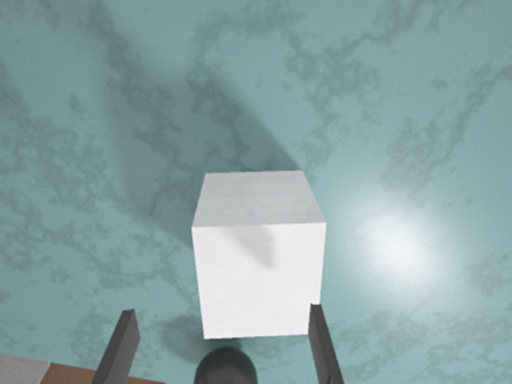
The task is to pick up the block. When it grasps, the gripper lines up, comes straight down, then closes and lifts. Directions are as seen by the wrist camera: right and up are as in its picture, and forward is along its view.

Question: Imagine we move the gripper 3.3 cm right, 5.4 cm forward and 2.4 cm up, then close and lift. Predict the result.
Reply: A finger hits the block on the way in.
